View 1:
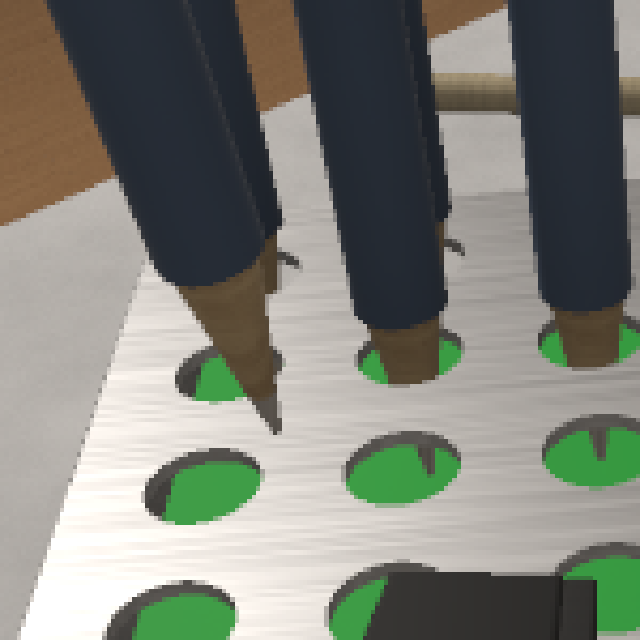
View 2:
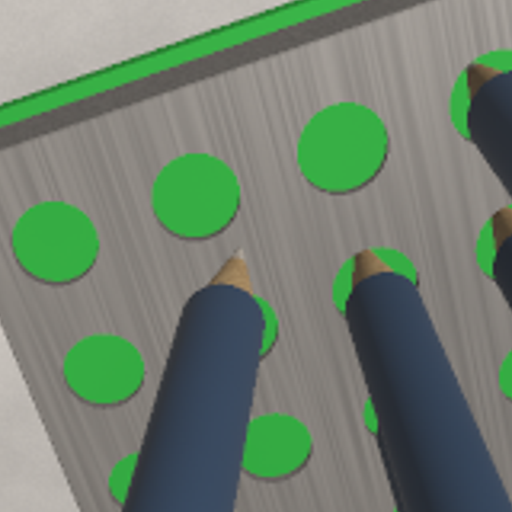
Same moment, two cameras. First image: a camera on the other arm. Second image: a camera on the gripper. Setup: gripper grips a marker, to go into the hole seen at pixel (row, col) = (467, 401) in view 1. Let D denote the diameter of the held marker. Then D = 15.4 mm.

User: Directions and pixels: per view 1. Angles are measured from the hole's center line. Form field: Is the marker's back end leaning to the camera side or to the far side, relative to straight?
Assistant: The back end leans 7° to the camera side.

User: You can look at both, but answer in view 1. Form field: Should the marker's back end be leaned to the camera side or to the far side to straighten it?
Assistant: The back end should be leaned 7° to the far side.

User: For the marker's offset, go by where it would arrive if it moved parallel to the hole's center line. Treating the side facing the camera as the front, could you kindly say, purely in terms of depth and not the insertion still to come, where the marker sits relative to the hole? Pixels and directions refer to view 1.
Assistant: Behind it

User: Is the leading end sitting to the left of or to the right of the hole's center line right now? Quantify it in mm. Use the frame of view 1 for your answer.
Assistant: Left, 17.0 mm

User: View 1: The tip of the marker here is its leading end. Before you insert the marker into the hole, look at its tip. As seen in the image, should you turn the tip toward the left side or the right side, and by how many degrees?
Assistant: The left side, 4 degrees

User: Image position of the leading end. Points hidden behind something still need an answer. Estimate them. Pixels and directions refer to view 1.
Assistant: [276, 430]

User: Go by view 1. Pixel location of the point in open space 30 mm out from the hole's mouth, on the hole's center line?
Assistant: [369, 300]

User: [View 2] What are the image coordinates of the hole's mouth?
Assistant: [236, 331]

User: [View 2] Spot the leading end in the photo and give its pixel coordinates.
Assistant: [239, 252]

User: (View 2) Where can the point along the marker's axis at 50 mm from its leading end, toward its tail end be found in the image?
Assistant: [214, 359]

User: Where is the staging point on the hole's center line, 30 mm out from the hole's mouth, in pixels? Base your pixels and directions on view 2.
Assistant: [246, 396]

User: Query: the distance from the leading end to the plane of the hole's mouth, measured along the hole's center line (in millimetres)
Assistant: 4.9 mm

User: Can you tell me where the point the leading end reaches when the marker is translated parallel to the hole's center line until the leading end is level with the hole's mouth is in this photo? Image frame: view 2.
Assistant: [237, 243]

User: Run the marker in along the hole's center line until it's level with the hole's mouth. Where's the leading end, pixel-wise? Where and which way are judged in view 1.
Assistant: [283, 455]

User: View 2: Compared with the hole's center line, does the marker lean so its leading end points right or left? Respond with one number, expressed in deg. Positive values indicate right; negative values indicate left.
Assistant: 8
